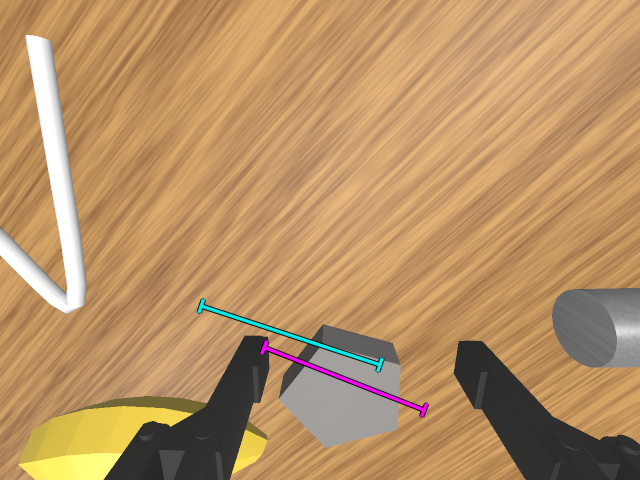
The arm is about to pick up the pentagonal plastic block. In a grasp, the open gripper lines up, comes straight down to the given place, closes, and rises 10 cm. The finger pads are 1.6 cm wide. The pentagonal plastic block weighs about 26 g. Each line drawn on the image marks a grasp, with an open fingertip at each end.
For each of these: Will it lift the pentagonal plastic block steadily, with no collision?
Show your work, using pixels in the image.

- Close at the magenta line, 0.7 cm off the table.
Open fingertips: (264, 347) and (424, 410)
Way in: clear.
The fingers overlap it by 0.8 cm from their tips.
Width at the pads: 5.1 cm
Once gripped, the pads press on it about 20° from head-on.
Weight: about 26 g
Center of mass: (343, 385), 0.3 cm horizontally from the middle of where it's gripped
The pads can hold that.
Answer: Yes
